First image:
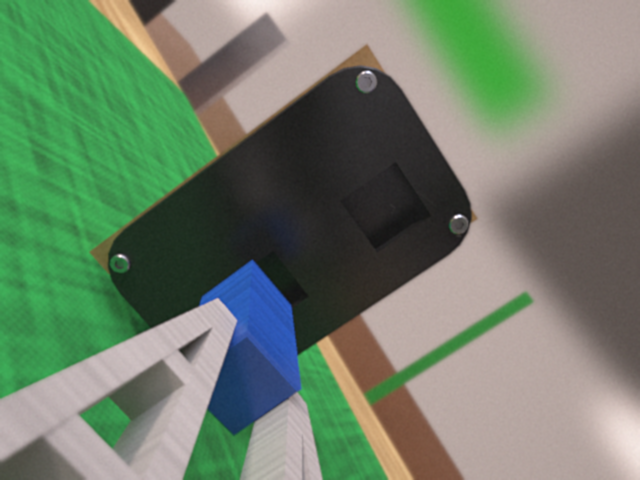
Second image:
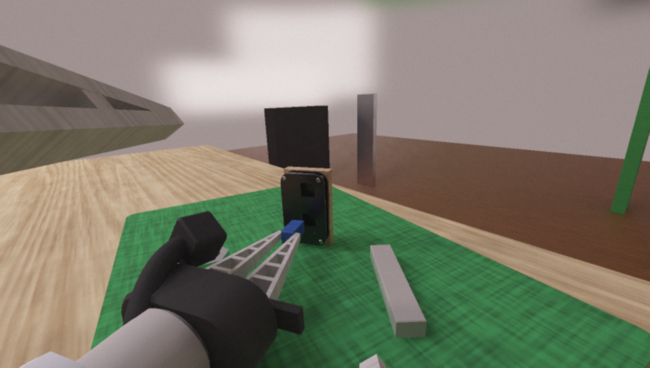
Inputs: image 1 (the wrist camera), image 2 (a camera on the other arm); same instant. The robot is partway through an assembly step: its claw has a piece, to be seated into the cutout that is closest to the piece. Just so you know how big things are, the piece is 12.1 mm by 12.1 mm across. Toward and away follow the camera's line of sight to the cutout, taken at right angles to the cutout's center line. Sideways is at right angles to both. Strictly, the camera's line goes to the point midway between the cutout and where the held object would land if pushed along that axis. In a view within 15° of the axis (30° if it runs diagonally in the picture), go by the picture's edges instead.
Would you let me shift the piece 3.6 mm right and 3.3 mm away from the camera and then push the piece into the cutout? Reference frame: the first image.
Not yet. Tilt the piece's rear end 5° left, pivoting on its tip. Then make that move, and slide it straight in.
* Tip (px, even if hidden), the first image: [247, 300]
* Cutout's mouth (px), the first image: [267, 290]
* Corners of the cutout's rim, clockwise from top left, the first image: [224, 284], [273, 250], [309, 296], [261, 329]
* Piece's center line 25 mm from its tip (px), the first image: [241, 372]
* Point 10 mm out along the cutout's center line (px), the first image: [263, 308]
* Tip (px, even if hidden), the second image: [298, 225]
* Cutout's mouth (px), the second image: [309, 220]
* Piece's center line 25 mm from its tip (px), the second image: [288, 236]
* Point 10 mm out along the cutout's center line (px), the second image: [305, 224]
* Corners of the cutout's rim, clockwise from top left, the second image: [302, 213], [315, 215], [315, 227], [303, 225]
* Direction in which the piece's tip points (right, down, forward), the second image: [0.26, -0.24, 0.93]
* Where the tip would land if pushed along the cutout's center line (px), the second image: [304, 219]
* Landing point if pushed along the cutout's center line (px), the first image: [255, 273]
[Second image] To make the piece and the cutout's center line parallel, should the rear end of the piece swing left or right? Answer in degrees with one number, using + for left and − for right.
+1
